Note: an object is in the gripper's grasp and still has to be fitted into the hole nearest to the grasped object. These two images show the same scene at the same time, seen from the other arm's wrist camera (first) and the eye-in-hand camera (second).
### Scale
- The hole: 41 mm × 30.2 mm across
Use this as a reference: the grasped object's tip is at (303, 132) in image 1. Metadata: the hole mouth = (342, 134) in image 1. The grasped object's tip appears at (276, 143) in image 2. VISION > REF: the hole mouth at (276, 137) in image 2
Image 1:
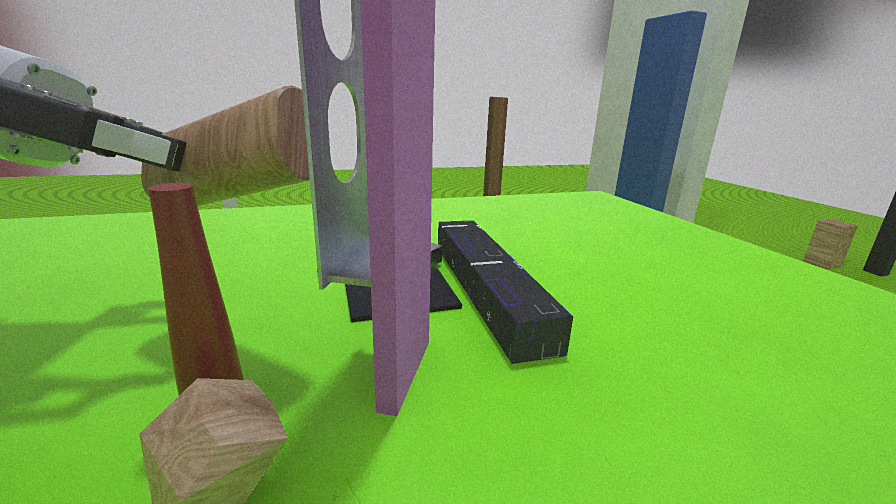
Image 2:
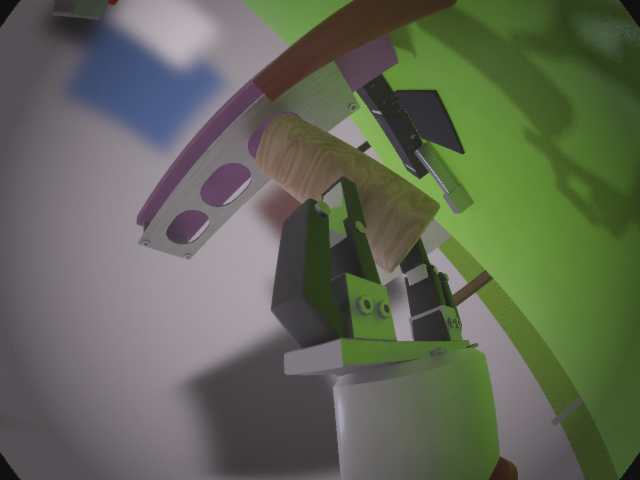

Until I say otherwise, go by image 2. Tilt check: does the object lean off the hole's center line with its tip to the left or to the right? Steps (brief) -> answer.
Tip at (276, 143)
50 mm back along its center line: (341, 185)
If it were straight, that would be at (309, 197)
The difference has a component of 34.5 px to the right
At about 2.13 px/mm, that's 34.5 / 2.13 = 16.2 mm
Its rear end leans asin(16.2 / 50) = 19° that way, so its tip points to the left
=> left
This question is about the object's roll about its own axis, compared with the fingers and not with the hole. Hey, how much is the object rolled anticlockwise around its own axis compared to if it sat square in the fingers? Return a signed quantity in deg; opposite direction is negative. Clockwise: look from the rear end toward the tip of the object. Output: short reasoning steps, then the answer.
Across its tip, its midline runs from (267, 169) to (287, 115)
Square in the fingers, that would run from (261, 169) to (293, 117)
So it's rolled about 16° anticlockwise
=> 16
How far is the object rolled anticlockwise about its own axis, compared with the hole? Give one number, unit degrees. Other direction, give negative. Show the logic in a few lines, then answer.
Across its tip, its midline runs from (267, 169) to (287, 115)
Matched to the hole, that would run from (258, 167) to (295, 119)
So it's rolled about 26° anticlockwise
=> 26
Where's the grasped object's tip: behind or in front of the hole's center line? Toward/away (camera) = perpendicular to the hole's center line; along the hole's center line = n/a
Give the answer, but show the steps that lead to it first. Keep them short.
Image 2: tip at (276, 143), hole at (276, 137)
Image 1: tip at (303, 132), hole at (342, 134)
Let g be the gap along the axis, d the offset away from image 2's camera, and s the offset to the right in image 2
s ≈ -1.6 mm
In image 2 it looks 2.9 mm out along the axis: 0.56 g + 0.83 d + 0.01 s = 2.9
In image 1 it looks 15.5 mm out along the axis: 0.91 g - 0.4 d - 0.14 s = 15.5
Solving: g = 14.1 mm, d = -6.0 mm
=> in front
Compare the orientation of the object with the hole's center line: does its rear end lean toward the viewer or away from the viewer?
away
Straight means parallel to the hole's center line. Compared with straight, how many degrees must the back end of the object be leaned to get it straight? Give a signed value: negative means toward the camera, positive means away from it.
-10°
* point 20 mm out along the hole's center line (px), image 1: (298, 131)
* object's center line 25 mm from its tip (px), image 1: (262, 145)
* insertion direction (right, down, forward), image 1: [0.98, 0.10, -0.16]
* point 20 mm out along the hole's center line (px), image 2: (286, 153)
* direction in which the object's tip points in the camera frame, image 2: [-0.71, -0.61, 0.34]
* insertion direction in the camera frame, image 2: [-0.42, -0.76, 0.50]
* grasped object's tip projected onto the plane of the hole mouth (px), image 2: (270, 132)
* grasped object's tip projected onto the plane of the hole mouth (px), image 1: (335, 134)
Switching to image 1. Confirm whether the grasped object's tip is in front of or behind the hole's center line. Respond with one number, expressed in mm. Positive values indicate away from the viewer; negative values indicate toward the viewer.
-6.2
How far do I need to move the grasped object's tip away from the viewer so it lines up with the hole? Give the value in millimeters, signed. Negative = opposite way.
6.2
